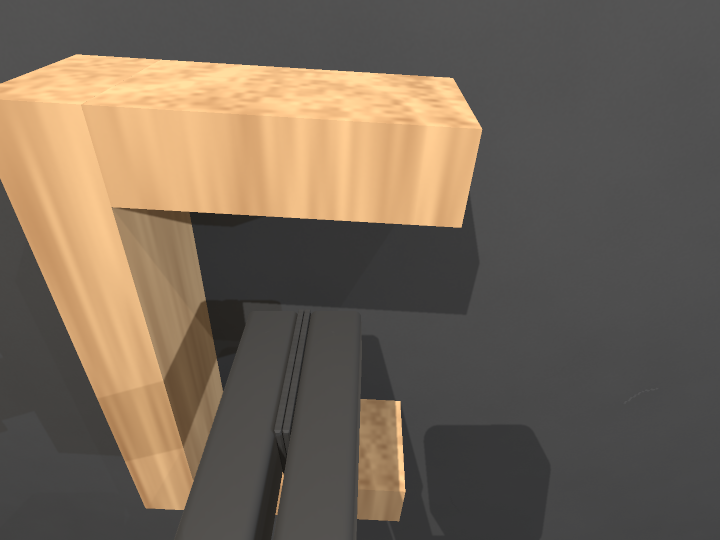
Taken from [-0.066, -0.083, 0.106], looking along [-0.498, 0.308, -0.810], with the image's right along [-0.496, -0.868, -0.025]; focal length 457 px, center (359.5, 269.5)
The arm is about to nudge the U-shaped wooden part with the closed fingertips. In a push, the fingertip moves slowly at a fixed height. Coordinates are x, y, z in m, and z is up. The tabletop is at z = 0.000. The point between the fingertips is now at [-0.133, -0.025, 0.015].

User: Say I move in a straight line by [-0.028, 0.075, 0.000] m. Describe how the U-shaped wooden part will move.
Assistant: It slides, and turns clockwise by about 15° (seen from above).
